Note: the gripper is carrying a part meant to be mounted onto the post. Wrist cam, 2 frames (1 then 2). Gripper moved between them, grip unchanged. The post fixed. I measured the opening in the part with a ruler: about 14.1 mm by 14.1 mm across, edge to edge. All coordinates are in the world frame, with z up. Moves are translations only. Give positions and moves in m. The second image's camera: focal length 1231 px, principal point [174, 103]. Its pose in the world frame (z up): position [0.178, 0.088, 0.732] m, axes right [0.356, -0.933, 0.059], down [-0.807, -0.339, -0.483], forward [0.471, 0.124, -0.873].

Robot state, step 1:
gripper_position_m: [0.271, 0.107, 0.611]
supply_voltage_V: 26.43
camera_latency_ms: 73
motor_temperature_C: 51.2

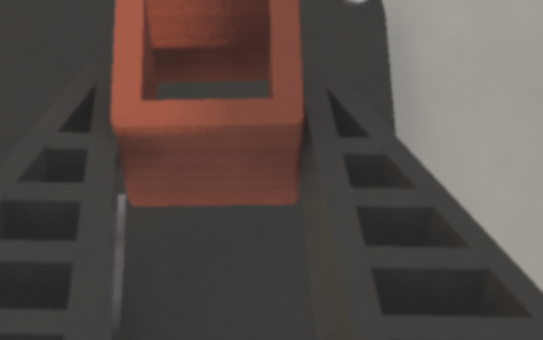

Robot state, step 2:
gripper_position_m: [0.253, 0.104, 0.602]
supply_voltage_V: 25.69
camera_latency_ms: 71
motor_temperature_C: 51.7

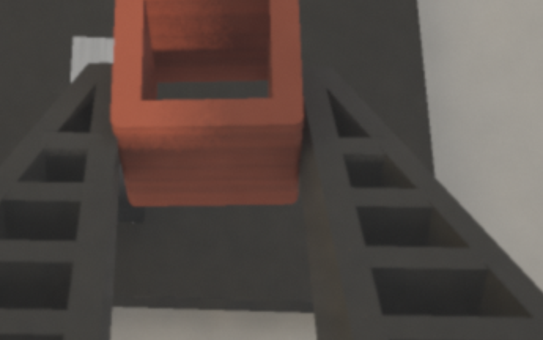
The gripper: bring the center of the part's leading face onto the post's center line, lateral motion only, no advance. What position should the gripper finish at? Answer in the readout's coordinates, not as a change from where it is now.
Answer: [0.258, 0.119, 0.602]
